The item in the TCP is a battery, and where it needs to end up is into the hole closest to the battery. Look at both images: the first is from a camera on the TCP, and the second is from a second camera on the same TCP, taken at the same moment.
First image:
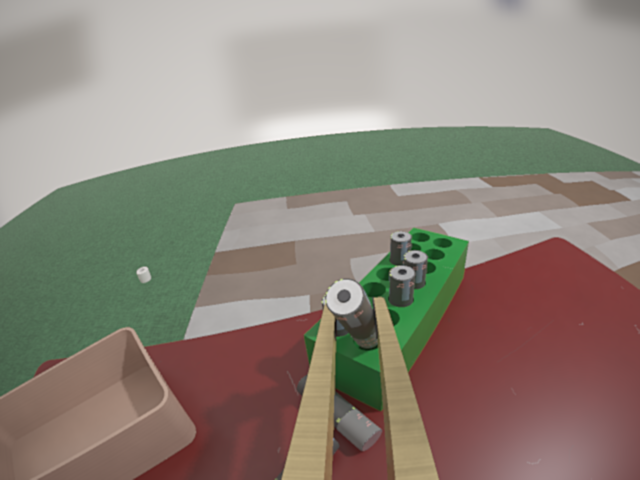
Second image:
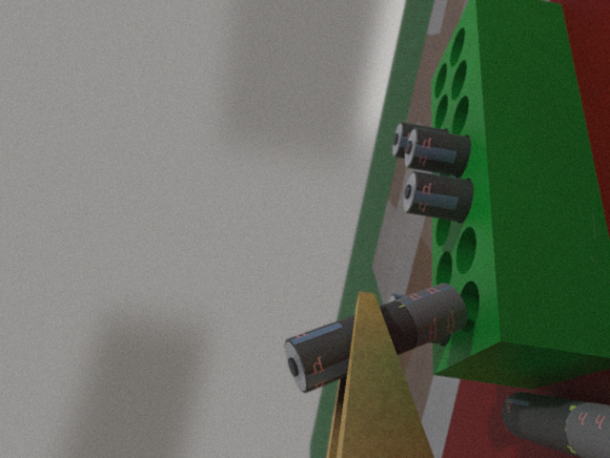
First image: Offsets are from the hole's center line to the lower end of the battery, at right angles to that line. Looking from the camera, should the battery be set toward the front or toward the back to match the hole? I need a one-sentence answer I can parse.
It should be set toward the back.
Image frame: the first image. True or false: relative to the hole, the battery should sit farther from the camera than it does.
True
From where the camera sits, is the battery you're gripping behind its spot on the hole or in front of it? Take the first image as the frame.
In front
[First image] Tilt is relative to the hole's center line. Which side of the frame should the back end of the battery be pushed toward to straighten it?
Right
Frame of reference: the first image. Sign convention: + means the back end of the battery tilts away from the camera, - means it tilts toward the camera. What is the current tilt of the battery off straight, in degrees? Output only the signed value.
-28.7
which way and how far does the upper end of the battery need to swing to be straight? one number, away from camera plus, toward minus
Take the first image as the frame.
+28.7°
